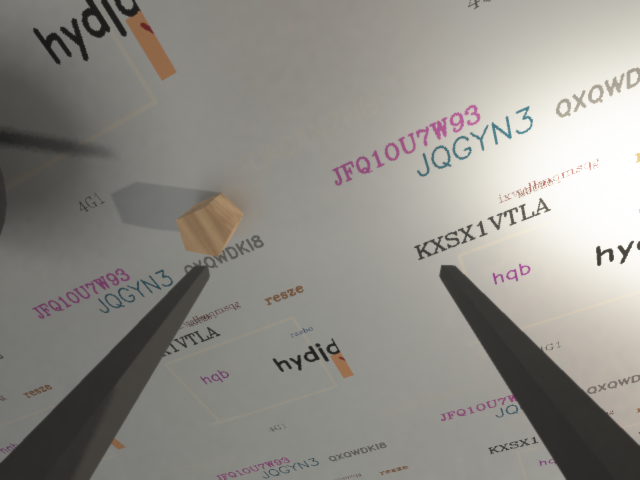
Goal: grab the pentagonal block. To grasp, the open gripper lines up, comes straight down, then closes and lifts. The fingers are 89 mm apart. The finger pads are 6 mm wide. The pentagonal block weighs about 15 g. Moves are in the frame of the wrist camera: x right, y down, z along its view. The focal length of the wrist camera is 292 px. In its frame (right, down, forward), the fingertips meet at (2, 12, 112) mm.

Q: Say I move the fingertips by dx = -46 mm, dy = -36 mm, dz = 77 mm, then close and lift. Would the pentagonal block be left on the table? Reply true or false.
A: true

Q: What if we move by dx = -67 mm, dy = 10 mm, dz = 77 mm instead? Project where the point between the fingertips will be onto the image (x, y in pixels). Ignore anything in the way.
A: (218, 272)

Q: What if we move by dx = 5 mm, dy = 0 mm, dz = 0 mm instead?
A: (336, 270)

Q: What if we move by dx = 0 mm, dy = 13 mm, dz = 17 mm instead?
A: (323, 295)

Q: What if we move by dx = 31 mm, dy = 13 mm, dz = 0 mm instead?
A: (405, 305)

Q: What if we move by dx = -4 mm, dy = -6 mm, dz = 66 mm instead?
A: (315, 249)

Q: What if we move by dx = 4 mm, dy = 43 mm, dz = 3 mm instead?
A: (334, 377)

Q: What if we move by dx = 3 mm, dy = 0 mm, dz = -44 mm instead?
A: (340, 289)
